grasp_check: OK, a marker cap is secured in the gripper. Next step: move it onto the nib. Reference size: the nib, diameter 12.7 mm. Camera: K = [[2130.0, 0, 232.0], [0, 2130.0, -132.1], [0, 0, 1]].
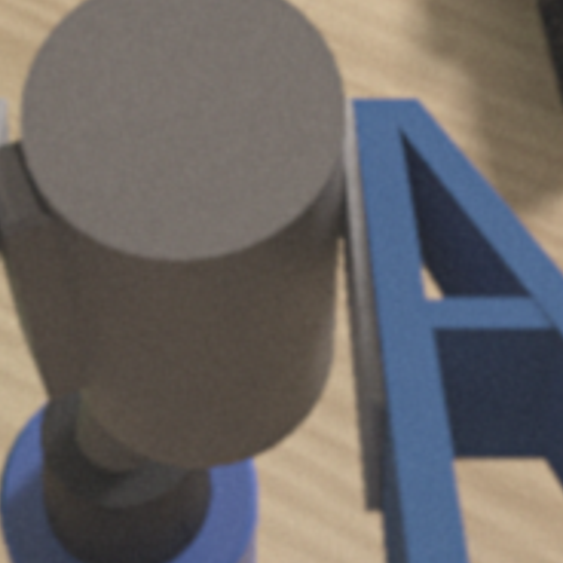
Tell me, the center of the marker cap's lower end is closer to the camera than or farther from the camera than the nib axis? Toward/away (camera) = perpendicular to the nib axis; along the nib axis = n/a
Closer

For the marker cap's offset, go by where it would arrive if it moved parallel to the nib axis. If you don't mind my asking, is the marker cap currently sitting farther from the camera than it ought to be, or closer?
closer
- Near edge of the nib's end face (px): [117, 406]

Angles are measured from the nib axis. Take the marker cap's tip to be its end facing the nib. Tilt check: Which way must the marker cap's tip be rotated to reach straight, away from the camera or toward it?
The tip must be rotated 3° toward the camera.

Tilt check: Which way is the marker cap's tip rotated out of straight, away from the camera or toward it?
The tip is rotated 3° away from the camera.
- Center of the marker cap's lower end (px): [203, 340]

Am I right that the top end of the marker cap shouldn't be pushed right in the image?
No

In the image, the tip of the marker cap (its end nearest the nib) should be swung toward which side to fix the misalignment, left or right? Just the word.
left
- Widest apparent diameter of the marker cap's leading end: 263 px
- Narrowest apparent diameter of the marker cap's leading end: 249 px
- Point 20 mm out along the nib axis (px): [101, 240]
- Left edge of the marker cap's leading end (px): [71, 351]
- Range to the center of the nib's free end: 14.8 cm
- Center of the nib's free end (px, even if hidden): [116, 380]
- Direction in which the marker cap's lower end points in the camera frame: [0.02, 0.56, 0.83]
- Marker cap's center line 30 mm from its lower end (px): [183, 113]
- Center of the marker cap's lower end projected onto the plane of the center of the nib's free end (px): [205, 427]

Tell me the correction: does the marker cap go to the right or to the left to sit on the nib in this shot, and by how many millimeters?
To the left, 5.7 millimeters
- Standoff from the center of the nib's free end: 1.34 cm
